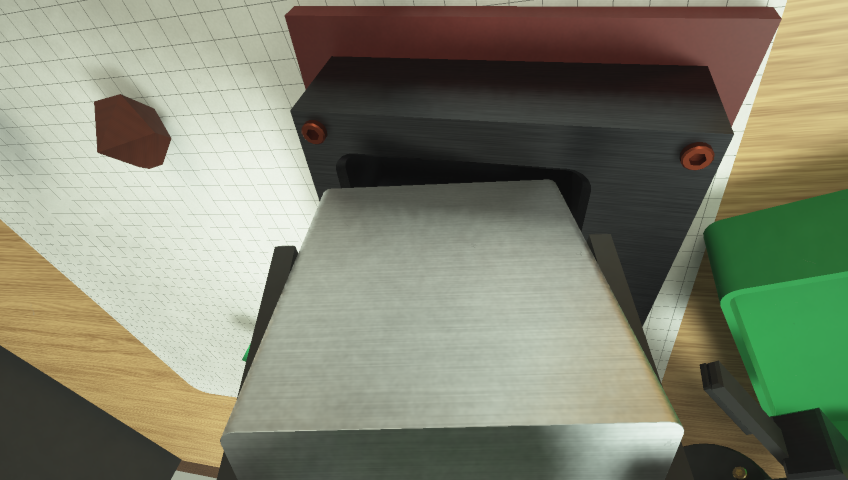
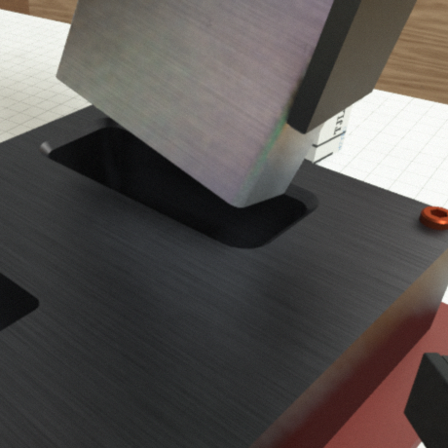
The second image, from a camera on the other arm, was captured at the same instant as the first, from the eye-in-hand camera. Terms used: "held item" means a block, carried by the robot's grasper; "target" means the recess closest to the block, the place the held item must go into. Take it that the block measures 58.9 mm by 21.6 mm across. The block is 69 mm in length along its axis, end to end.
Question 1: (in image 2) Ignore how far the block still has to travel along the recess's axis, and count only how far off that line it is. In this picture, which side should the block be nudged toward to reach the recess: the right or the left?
It should be nudged toward the right.
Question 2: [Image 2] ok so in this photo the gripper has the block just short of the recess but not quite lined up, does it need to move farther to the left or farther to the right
farther to the right
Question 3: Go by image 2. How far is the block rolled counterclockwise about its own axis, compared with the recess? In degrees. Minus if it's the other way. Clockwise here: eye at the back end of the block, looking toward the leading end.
0
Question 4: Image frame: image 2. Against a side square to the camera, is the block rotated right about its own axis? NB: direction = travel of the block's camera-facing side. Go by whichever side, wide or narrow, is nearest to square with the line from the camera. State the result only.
no
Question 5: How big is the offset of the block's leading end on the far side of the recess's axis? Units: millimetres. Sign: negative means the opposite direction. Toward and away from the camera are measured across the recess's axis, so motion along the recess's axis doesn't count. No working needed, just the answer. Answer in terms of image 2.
3
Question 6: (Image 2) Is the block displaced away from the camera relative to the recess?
Yes
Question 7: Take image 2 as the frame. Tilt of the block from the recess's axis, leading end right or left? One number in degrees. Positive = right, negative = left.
-19
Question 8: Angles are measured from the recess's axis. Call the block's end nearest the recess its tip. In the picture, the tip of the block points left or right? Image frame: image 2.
left
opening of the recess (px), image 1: [457, 204]
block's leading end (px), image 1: [439, 221]
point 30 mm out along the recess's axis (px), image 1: [435, 291]
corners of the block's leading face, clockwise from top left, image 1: [321, 189], [557, 179], [549, 251], [334, 259]
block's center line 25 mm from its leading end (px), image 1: [442, 280]
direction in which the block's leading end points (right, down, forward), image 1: [0.01, -0.54, 0.84]
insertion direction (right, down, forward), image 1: [0.22, -0.72, 0.66]
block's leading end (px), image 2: [164, 130]
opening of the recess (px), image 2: [167, 171]
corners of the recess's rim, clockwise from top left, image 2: [39, 148], [110, 117], [317, 198], [247, 248]
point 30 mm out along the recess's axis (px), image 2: [174, 44]
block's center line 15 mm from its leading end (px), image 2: [190, 70]
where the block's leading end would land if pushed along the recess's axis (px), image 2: [162, 164]
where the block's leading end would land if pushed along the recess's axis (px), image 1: [446, 198]
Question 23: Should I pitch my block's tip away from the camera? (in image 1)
No.
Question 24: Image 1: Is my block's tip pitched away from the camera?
Yes.
